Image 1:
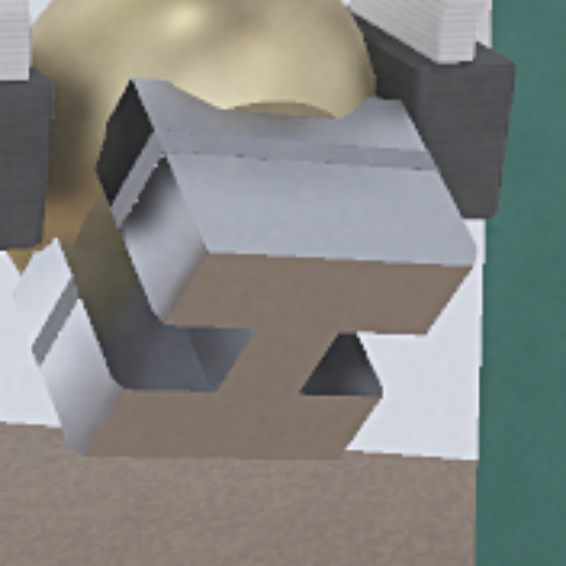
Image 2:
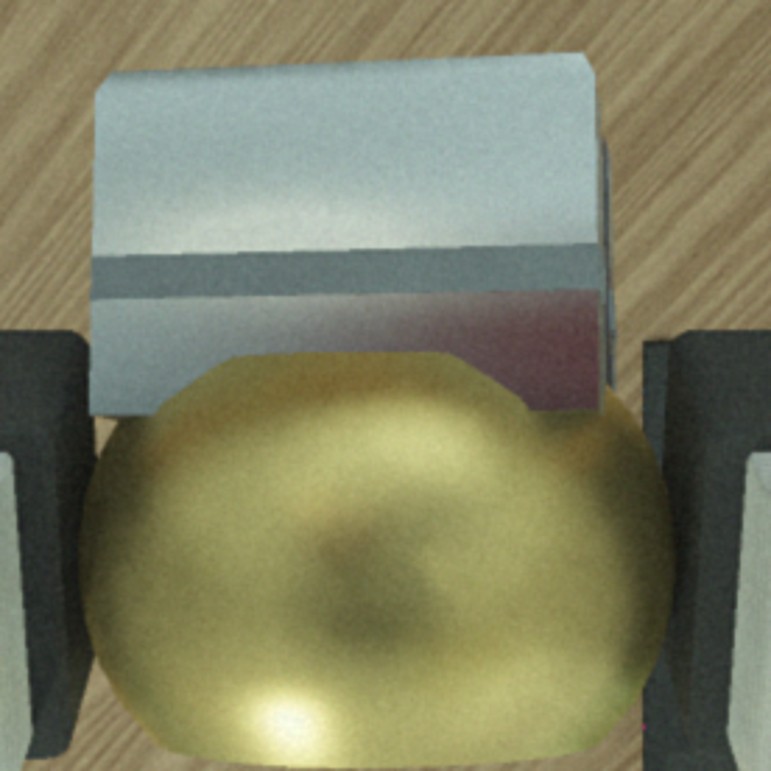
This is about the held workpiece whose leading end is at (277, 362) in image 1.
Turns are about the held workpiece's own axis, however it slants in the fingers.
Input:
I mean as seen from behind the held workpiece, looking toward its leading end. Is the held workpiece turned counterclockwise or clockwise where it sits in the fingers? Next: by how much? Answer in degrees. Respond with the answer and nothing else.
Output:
9° counterclockwise
